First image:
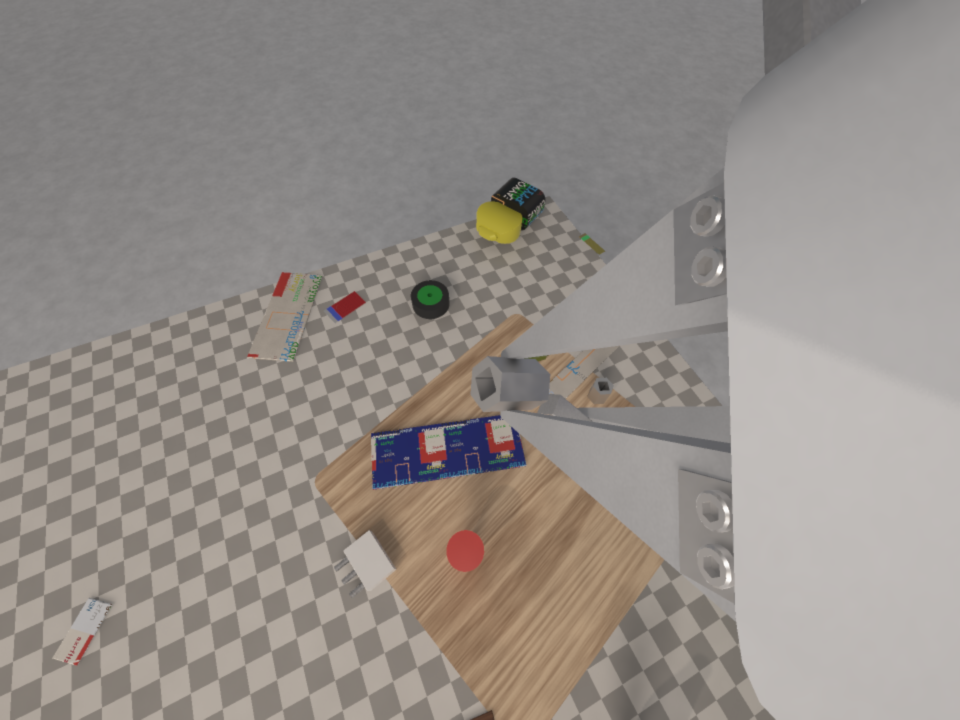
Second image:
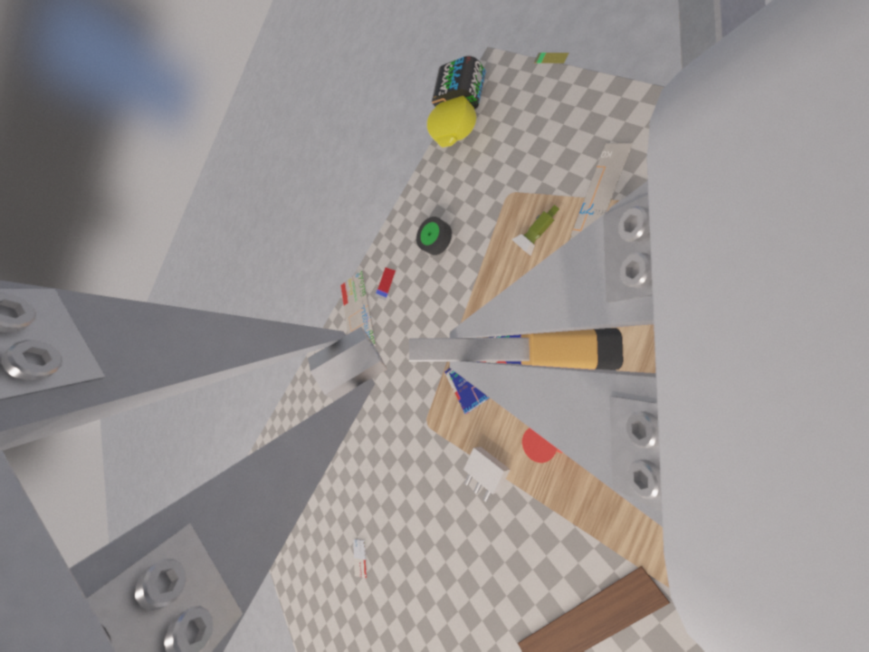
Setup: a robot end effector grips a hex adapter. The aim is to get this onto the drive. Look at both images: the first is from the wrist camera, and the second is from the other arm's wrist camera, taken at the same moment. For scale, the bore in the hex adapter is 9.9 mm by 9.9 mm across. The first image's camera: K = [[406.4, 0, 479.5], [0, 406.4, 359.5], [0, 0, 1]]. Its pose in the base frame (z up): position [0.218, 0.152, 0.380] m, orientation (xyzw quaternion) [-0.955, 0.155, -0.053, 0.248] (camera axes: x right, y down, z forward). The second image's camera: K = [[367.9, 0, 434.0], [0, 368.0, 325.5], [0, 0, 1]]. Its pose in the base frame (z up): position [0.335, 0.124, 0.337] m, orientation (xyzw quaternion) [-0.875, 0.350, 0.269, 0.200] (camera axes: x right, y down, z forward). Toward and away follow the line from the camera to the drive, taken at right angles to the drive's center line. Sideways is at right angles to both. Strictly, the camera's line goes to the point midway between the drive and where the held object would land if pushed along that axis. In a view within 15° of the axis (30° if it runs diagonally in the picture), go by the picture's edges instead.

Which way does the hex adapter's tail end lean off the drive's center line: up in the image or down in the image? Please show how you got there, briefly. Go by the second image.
Leading end at (374,347)
20 mm back along its center line: (330,373)
If it were straight, that would be at (324,348)
The difference has a component of 25.8 px down in the image
At about 2.5 px/mm, that's 25.8 / 2.5 = 10.3 mm
Its tail end leans asin(10.3 / 20) = 31° that way, so its leading end points up in the image
Answer: down
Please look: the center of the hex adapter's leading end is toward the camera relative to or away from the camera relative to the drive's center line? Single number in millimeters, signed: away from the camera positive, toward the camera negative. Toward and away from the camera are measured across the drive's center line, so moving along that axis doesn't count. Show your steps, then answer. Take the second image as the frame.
The second image: leading end at (374,347), drive at (409,349)
The first image: leading end at (533,384), drive at (548,403)
Let g be the gap along the axis, d the offset away from the second image's camera, and s the offset downward in the second image
s ≈ -0.9 mm
In the second image it looks 14.1 mm out along the axis: 1.0 g - 0.03 d = 14.1
In the first image it looks 9.3 mm out along the axis: 0.79 g + 0.56 d - 0.25 s = 9.3
Solving: g = 14.0 mm, d = -3.5 mm
Answer: -3.5
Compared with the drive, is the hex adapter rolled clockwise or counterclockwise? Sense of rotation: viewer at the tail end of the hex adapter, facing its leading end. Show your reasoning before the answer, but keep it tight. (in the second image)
Across its leading end, its midline runs from (365,331) to (384,365)
Matched to the drive, that would run from (363,329) to (385,366)
So it's rolled about 24° counterclockwise
Answer: counterclockwise
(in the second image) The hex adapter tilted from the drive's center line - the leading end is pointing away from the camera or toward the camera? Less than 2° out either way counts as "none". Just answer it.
away
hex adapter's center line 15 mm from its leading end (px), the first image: (504,384)
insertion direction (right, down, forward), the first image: [0.71, 0.55, 0.44]
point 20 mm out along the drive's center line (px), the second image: (361,350)
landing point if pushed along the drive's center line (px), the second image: (409,347)
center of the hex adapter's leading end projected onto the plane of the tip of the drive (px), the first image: (555,402)
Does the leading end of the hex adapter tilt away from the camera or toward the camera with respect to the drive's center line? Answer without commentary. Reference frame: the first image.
away
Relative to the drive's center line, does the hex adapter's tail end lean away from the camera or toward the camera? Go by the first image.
toward
